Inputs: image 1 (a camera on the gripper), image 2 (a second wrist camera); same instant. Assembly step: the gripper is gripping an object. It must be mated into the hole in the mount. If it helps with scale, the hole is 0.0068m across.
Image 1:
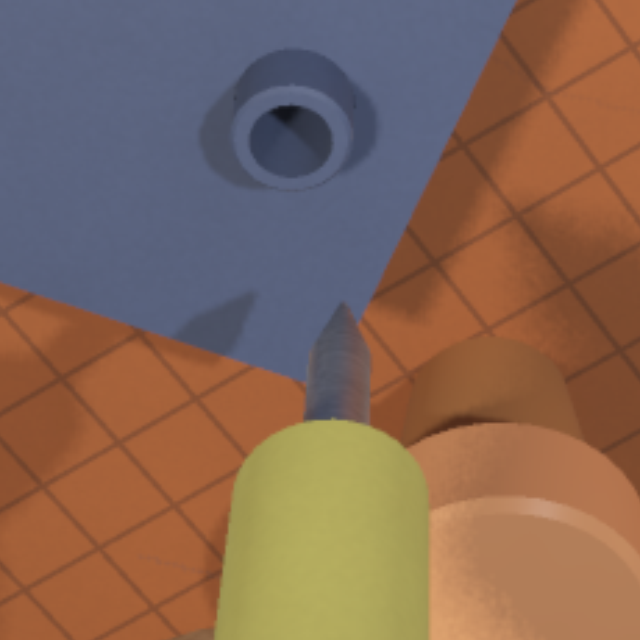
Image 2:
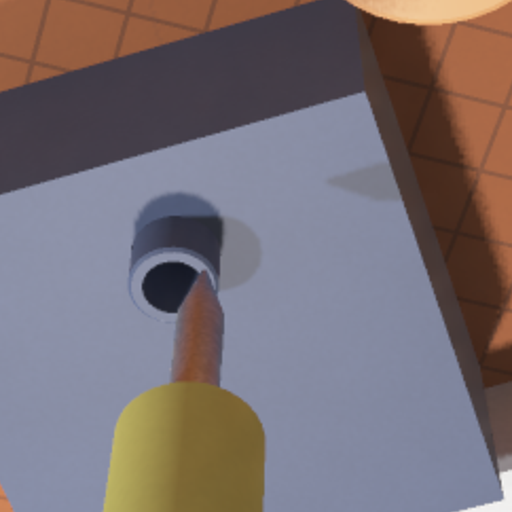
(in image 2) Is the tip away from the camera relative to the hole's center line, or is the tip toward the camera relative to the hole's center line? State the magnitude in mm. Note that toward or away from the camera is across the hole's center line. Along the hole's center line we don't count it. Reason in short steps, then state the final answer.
Image 2: tip at (204, 272), hole at (173, 287)
Image 1: tip at (343, 305), hole at (290, 141)
Let g be the gap along the axis, d the offset away from image 2's camera, and s the offset to the right in image 2
s ≈ 3.2 mm
In image 2 it looks -1.7 mm out along the axis: 0.59 g + 0.81 d - 0.01 s = -1.7
In image 1 it looks 12.2 mm out along the axis: 0.53 g - 0.54 d + 0.66 s = 12.2
Solving: g = 9.7 mm, d = -9.1 mm
=> Toward, 9.1 mm
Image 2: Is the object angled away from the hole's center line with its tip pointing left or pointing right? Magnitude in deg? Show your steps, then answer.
Tip at (204, 272)
30 mm back along its center line: (185, 494)
If it were straight, that would be at (194, 483)
The difference has a component of 8.7 px left
At about 11.81 px/mm, that's 8.7 / 11.81 = 0.7 mm
Its tail end leans asin(0.7 / 30) = 1° that way, so its tip points right
=> Right, 1°
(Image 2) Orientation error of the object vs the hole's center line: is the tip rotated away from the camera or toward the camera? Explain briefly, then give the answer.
If it were straight, the object would be seen about 36° from end-on
It's seen about 38° from end-on
Its tail end leans 38 - 36 = 2° away from the camera, so its tip points toward the camera
=> Toward
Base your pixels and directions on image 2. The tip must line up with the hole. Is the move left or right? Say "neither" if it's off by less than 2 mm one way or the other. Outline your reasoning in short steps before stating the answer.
Tip at (204, 272), hole at (173, 287)
Gap along the axis ≈ 9.8 mm
Pushed straight in, it lands at (207, 217)
Its miss has a component of 29.6 px right
Scale that way ≈ 9.34 px/mm
Offset = 29.6 / 9.34 = 3.2 mm
=> Left
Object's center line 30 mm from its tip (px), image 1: (326, 566)
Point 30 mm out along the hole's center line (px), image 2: (158, 484)
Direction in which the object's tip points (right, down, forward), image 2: [0.01, -0.42, 0.91]
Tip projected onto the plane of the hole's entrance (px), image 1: (346, 233)
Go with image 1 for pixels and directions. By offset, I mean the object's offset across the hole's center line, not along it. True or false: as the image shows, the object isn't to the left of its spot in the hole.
True
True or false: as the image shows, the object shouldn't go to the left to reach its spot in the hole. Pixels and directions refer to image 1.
False
